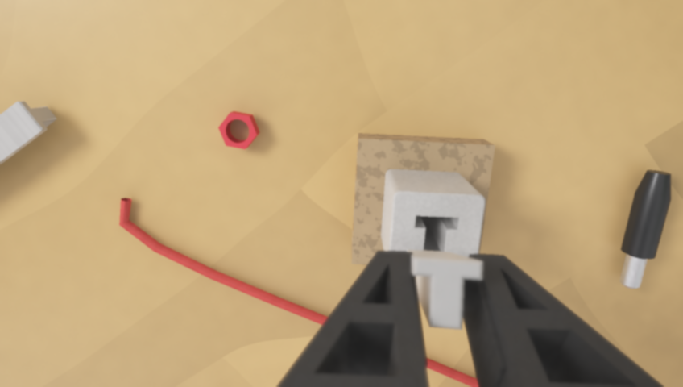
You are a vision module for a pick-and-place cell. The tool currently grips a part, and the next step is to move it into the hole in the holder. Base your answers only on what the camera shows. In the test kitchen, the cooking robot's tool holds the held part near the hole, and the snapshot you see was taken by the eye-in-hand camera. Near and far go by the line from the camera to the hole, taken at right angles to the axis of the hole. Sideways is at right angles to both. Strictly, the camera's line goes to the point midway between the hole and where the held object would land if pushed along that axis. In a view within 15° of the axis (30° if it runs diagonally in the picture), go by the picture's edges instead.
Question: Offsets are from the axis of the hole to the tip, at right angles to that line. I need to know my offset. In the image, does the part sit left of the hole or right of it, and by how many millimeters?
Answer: Left of it, 5 mm

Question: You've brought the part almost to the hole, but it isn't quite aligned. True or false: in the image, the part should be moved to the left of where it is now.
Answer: False

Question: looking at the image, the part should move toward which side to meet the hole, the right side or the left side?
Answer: the right side

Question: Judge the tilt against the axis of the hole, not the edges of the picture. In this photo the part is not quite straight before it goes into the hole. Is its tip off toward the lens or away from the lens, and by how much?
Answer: Away from the lens, 21°

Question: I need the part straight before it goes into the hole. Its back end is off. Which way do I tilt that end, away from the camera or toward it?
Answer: Away from the camera.

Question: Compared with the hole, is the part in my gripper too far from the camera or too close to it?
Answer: It's too far from the camera.

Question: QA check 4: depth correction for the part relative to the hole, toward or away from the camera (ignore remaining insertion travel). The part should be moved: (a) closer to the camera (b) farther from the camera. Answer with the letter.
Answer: a

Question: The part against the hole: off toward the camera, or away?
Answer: away
